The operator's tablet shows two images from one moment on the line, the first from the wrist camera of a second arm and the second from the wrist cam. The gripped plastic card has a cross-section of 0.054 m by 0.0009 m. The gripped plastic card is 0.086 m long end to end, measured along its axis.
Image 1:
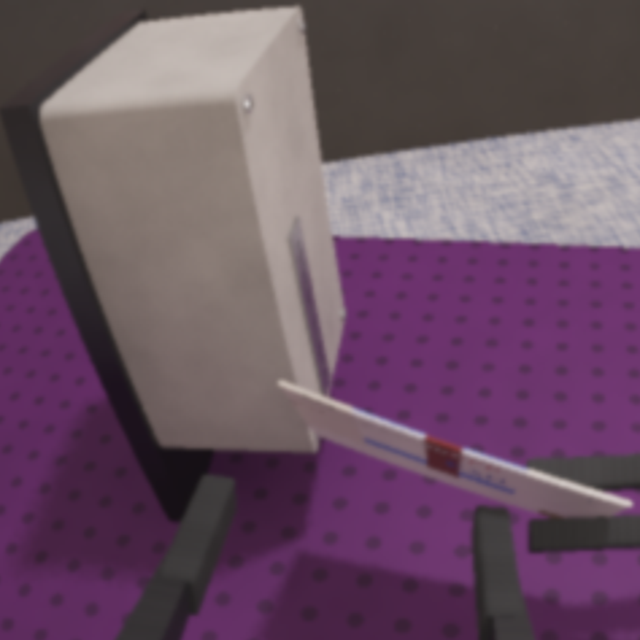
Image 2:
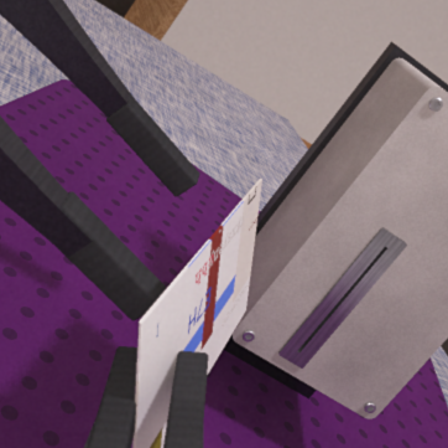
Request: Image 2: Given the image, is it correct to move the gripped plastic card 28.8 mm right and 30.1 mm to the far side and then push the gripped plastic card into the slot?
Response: Not yet. Swing the gripped plastic card's tail end 19.9 degrees right, pivoting on its leading end. Turn it 28.7 degrees clockwise, as seen from its tail end. Then make that move, and slide it straight in.
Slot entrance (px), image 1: x=312, y=314
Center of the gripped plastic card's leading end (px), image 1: x=298, y=410
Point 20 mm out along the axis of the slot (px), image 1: x=376, y=314
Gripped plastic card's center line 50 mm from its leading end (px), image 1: x=475, y=475
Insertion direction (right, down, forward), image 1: [-1.00, 0.02, 0.00]
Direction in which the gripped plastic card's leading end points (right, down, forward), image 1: [-0.95, -0.31, 0.09]
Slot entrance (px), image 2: x=341, y=301
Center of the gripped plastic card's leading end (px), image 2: x=252, y=247
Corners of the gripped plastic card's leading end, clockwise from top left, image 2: x=259, y=182, x=262, y=182, x=246, y=306, x=244, y=306
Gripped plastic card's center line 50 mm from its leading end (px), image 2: x=196, y=328
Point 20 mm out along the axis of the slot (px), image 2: x=349, y=332
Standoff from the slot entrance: 3.4 mm
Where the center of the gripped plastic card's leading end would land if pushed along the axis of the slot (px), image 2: x=252, y=242
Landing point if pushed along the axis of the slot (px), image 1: x=286, y=410
